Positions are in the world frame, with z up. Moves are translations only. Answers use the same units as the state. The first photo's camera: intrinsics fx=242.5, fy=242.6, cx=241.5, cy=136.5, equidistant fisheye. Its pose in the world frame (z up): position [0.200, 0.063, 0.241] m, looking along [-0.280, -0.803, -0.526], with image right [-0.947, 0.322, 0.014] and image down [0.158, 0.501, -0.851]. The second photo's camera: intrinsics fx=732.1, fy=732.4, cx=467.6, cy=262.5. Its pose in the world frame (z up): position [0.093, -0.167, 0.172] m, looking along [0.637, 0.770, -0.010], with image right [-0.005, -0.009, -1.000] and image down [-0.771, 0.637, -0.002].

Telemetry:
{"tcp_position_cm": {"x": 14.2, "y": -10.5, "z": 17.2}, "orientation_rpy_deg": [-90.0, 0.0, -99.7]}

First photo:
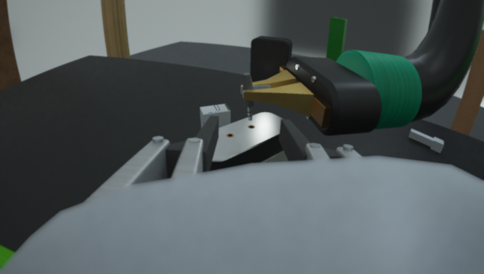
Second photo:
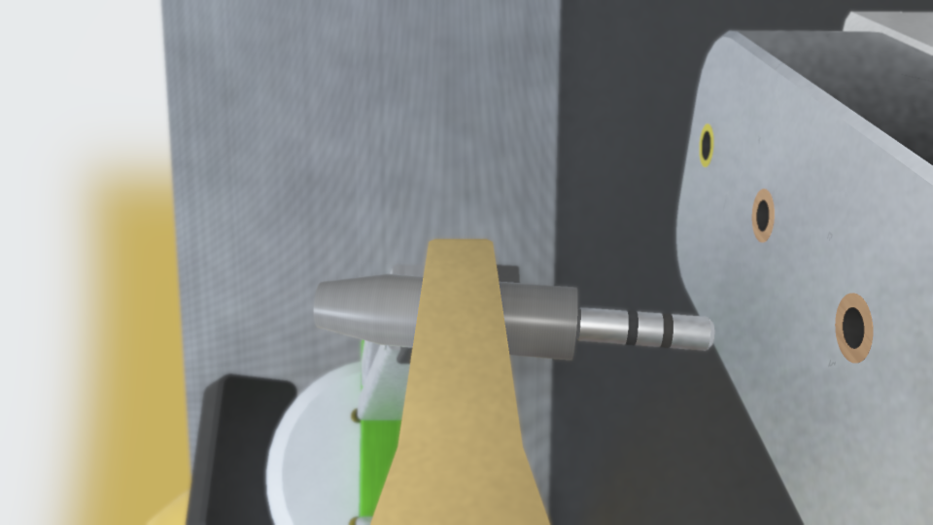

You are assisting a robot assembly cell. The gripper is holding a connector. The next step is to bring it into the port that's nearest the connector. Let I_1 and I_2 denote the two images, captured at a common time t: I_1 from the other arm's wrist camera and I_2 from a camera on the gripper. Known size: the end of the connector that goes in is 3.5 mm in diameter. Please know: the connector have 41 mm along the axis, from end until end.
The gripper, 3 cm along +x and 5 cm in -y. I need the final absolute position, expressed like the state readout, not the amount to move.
{"x": 17.2, "y": -15.5, "z": 17.2}
